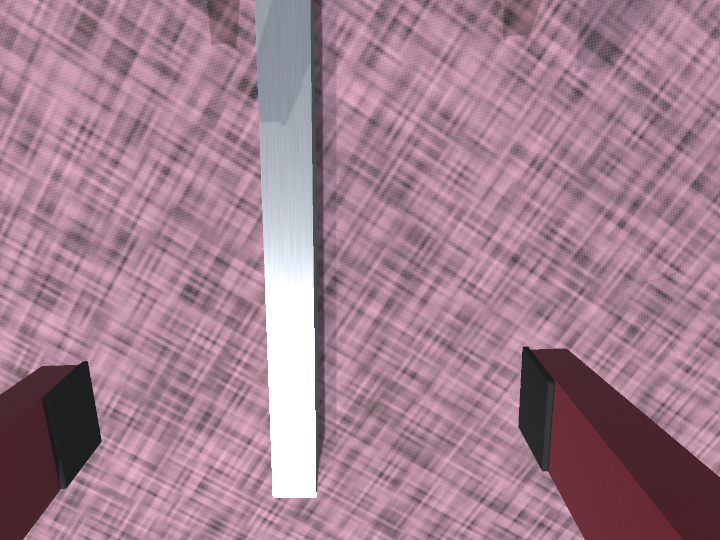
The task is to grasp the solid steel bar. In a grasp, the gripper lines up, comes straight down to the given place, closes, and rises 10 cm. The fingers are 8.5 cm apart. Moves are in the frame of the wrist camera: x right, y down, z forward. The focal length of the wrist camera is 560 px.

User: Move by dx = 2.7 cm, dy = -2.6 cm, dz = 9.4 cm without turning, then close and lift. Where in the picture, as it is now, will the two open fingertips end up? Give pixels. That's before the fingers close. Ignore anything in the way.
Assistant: [291, 272] and [521, 264]

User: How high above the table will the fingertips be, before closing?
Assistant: 0.5 cm

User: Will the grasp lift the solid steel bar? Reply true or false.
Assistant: false
